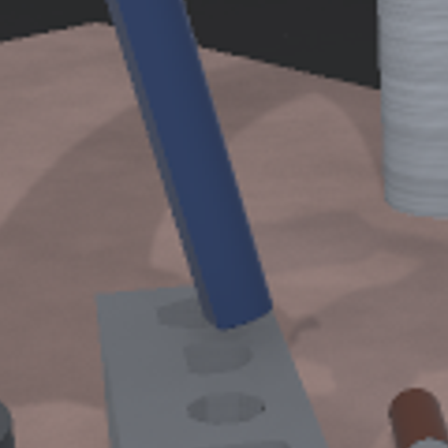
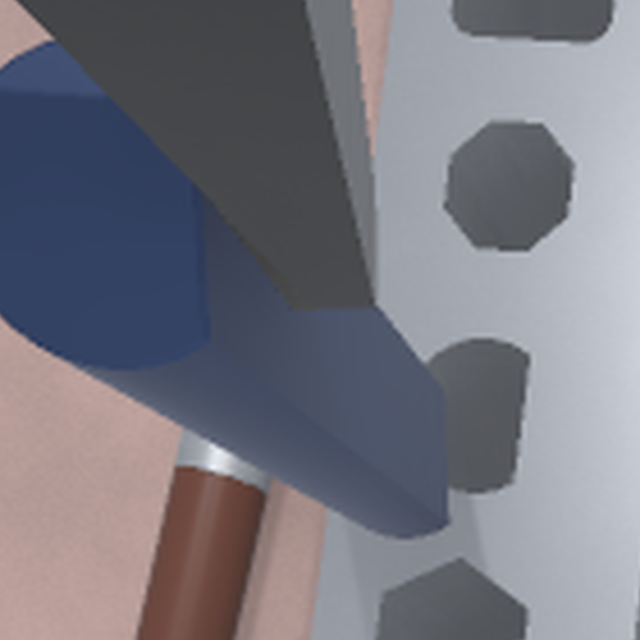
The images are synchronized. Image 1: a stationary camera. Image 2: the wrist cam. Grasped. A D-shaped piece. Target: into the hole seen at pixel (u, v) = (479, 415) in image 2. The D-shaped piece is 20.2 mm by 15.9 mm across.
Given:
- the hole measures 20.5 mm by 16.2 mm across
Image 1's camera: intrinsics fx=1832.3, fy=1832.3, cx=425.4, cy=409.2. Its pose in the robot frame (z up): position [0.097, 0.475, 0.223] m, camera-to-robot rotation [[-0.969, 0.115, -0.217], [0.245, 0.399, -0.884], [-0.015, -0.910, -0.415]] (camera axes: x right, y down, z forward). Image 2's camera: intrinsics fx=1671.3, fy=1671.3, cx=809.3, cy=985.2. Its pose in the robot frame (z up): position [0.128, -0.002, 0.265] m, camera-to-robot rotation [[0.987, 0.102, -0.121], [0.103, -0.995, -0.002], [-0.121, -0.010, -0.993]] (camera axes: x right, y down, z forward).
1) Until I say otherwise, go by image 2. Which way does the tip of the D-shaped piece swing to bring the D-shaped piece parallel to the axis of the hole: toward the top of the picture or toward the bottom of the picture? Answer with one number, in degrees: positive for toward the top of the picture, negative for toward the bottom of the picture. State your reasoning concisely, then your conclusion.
Tip at (402, 458)
50 mm back along its center line: (316, 383)
If it were straight, that would be at (218, 294)
The difference has a component of 87.2 px toward the bottom of the picture
At about 10.09 px/mm, that's 87.2 / 10.09 = 8.6 mm
Its top leans asin(8.6 / 50) = 10° that way, so its tip points toward the top of the picture
Final answer: -10

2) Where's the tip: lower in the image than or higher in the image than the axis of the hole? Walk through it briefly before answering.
Tip at (402, 458), hole at (479, 415)
Gap along the axis ≈ 6.3 mm
Pushed straight in, it lands at (419, 473)
Its miss has a component of 55.5 px toward the bottom of the picture
Scale that way ≈ 7.56 px/mm
Offset = 55.5 / 7.56 = 7.3 mm
Final answer: Lower

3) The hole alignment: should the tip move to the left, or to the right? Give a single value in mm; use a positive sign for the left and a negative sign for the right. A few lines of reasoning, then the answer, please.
Tip at (402, 458), hole at (479, 415)
Gap along the axis ≈ 6.3 mm
Pushed straight in, it lands at (419, 473)
Its miss has a component of 59.7 px to the left
Scale that way ≈ 7.34 px/mm
Offset = 59.7 / 7.34 = 8.1 mm
Final answer: -8.1

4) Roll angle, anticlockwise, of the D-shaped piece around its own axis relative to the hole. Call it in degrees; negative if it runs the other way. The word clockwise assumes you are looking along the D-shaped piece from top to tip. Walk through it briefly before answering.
Across its tip, its midline runs from (398, 380) to (405, 535)
Matched to the hole, that would run from (408, 380) to (395, 534)
So it's rolled about 8° anticlockwise
Final answer: 8

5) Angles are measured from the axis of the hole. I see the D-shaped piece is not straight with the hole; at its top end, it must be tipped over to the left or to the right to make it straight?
It must be tipped to the left.

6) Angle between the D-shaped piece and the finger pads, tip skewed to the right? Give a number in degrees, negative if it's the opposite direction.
-4
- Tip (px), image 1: (234, 318)
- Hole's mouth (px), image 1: (210, 357)
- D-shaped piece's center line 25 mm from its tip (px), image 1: (204, 220)
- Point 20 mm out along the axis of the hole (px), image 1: (205, 279)
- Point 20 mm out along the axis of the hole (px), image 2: (426, 357)
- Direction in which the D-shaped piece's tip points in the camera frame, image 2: [-0.07, -0.16, 0.98]
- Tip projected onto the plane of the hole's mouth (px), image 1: (235, 341)
